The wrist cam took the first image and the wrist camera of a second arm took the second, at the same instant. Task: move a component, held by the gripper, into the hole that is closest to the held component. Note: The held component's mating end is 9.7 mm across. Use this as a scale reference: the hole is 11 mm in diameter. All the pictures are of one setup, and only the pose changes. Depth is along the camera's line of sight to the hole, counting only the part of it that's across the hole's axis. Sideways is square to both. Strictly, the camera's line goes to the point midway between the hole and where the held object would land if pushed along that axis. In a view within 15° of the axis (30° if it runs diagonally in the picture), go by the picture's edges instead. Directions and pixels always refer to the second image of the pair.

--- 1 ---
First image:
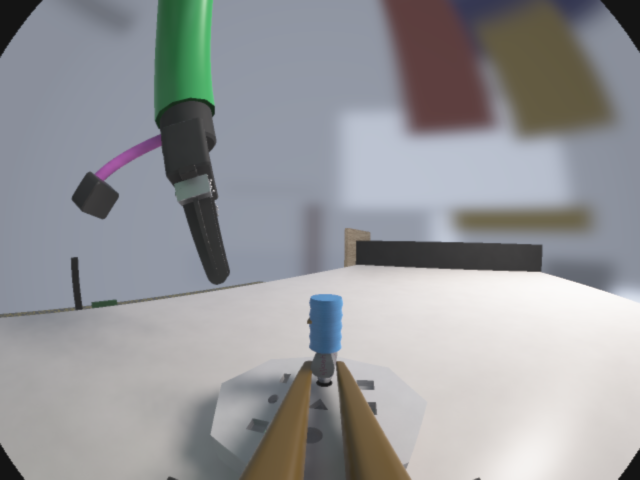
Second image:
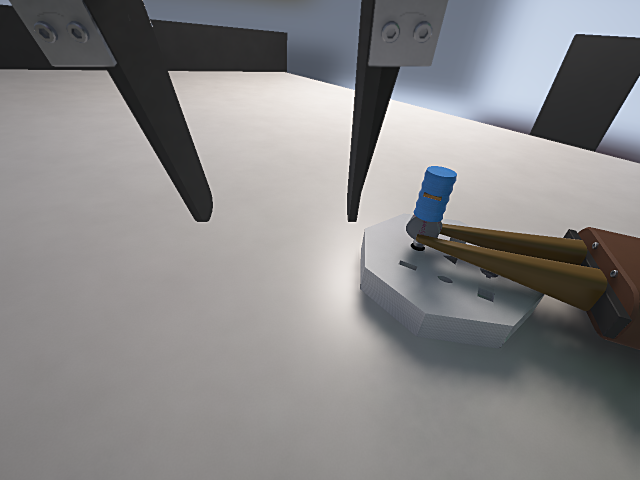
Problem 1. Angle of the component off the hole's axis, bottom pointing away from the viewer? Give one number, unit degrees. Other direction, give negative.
0
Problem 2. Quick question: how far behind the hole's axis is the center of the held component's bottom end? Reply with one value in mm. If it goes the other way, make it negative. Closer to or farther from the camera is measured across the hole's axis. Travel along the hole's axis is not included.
0.0
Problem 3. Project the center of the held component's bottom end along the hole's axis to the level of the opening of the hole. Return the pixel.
(417, 246)
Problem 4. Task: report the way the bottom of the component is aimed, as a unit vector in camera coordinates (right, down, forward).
[-0.09, 0.82, 0.56]

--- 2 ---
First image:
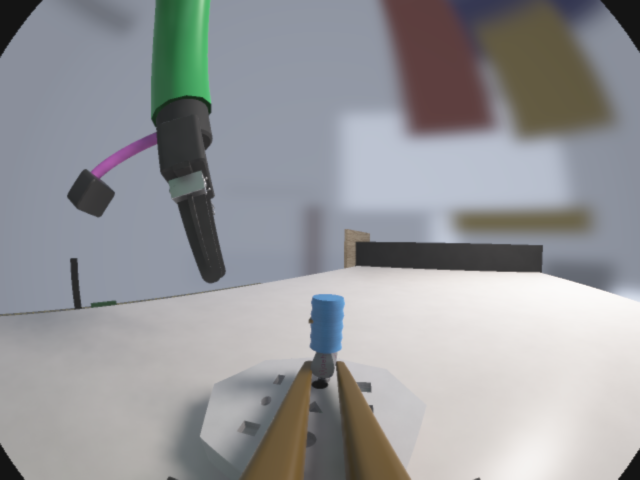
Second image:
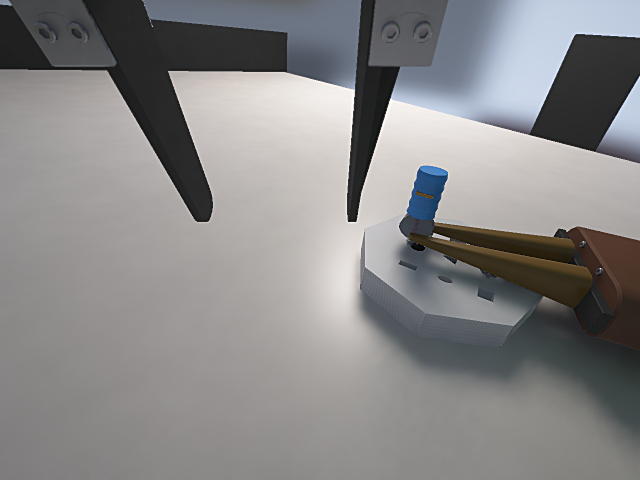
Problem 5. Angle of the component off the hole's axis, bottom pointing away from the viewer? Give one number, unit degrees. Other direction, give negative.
-2
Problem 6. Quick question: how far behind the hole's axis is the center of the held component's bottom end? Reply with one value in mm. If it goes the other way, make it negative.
2.6
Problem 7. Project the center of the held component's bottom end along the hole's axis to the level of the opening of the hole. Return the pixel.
(411, 243)
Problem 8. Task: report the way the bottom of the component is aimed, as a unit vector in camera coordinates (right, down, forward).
[-0.10, 0.84, 0.54]
